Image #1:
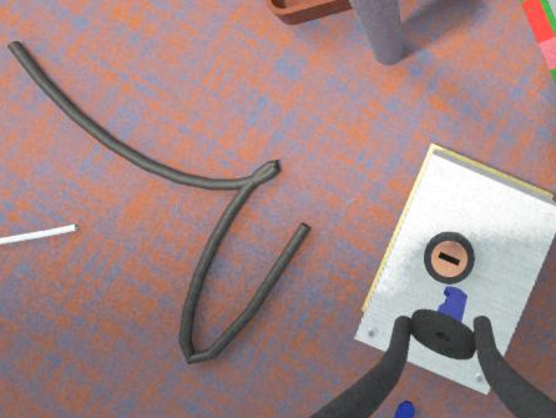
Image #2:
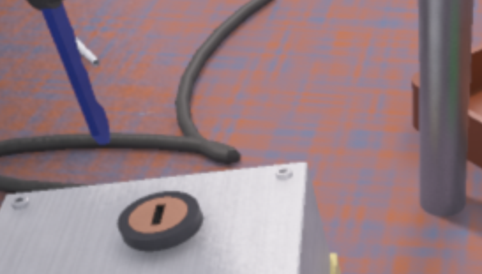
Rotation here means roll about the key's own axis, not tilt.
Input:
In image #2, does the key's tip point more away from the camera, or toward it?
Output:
Away

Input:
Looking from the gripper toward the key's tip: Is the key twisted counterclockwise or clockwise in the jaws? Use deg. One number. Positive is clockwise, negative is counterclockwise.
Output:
22

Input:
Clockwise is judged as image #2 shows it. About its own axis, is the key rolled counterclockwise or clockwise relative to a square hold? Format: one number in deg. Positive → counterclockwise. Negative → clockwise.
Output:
-22

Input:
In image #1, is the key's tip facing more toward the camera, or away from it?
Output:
Away
